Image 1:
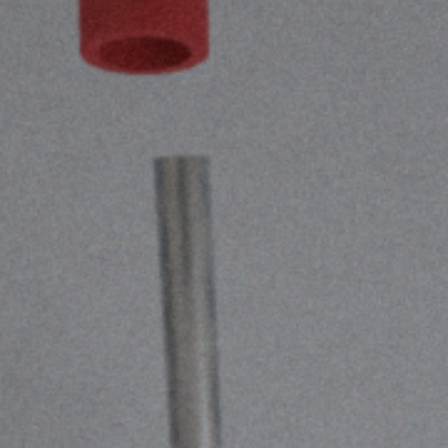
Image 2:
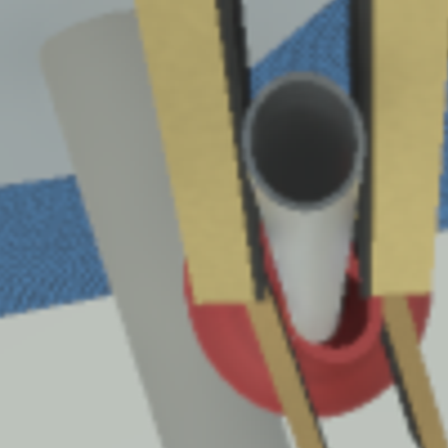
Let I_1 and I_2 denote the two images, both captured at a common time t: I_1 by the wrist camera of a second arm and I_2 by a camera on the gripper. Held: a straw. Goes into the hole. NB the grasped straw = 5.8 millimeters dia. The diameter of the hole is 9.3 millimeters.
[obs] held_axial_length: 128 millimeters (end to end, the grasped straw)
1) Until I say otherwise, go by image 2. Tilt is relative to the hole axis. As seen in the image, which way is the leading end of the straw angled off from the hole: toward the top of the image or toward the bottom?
bottom
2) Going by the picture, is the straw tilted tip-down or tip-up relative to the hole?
tip-down
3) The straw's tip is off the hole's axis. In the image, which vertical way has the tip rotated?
Down
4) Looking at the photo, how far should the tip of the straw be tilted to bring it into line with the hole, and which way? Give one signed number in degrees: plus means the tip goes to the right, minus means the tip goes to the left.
-4°
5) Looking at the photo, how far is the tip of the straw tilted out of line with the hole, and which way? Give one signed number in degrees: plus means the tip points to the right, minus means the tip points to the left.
4°
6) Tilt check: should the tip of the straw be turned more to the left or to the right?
left
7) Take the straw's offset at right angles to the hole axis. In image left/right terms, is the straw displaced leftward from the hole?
Yes
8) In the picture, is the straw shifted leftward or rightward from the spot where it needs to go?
It's shifted leftward.
